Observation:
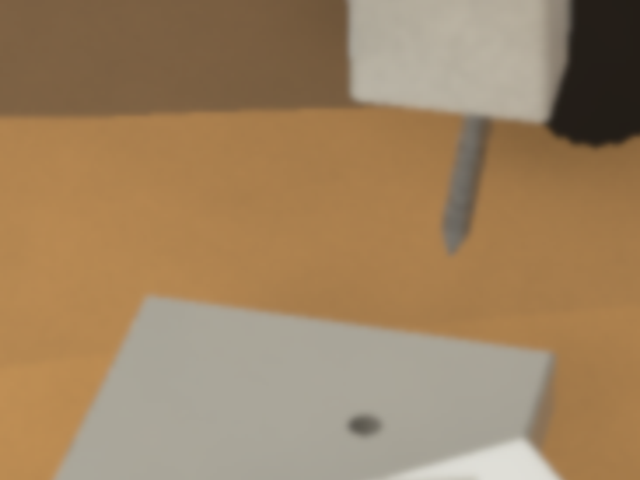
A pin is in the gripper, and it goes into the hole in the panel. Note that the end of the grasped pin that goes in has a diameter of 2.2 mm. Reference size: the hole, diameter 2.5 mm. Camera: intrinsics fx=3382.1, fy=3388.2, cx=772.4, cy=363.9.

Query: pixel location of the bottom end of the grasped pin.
(450, 254)
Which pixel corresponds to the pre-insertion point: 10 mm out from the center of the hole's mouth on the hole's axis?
(366, 315)
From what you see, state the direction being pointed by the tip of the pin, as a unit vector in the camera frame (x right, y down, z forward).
[-0.19, 0.54, 0.82]
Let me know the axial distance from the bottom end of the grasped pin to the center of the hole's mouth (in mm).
14.8
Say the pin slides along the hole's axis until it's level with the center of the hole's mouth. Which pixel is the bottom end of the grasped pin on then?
(446, 419)
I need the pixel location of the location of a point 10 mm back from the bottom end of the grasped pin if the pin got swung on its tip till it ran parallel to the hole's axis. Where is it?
(453, 136)
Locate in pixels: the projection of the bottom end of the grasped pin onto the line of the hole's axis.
(366, 259)
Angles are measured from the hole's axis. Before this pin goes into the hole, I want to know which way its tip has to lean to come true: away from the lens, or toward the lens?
Toward the lens
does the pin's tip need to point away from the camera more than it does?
no
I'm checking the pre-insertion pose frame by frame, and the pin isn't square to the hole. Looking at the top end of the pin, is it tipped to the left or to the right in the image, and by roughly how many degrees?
To the right, about 5°
